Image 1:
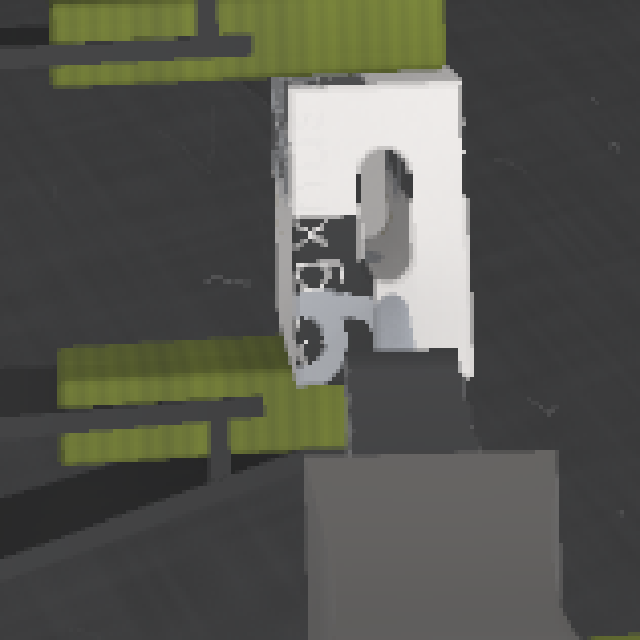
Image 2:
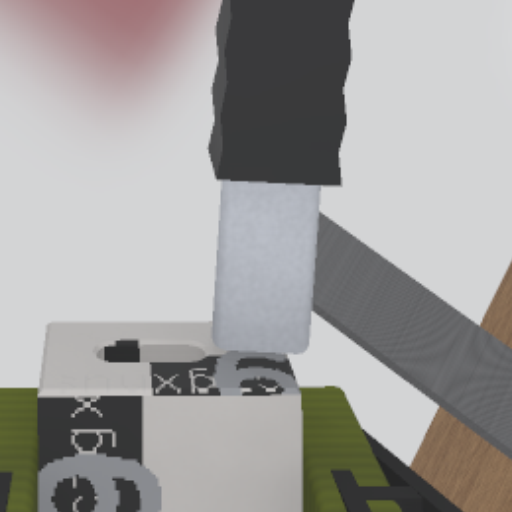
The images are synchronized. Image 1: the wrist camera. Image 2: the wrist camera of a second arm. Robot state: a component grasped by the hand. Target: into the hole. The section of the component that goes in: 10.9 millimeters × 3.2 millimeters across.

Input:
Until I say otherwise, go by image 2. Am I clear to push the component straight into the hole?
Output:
Not yet. Tilt the component's tail end 4° to the left and 4° further from the camera, pivoting on its tip. Shift the component 12 mm to the left and 1 mm nearer to the camera. Then push it straight in.
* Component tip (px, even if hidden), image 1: (392, 351)
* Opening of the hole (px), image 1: (385, 216)
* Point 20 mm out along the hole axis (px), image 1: (412, 262)
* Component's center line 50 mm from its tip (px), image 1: (424, 583)
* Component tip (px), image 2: (259, 344)
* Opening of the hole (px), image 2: (151, 350)
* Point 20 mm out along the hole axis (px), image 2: (149, 172)
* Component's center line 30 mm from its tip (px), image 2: (278, 82)
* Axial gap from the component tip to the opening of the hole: 1 mm
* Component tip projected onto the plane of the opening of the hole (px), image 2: (259, 349)
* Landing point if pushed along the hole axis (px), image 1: (392, 349)
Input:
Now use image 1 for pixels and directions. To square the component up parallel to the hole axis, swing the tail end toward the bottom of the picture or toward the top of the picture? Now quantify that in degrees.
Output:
Up, 4°
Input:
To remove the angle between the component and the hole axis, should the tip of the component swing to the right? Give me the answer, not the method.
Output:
No
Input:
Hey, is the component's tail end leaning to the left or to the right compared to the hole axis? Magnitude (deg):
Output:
Left, 4°
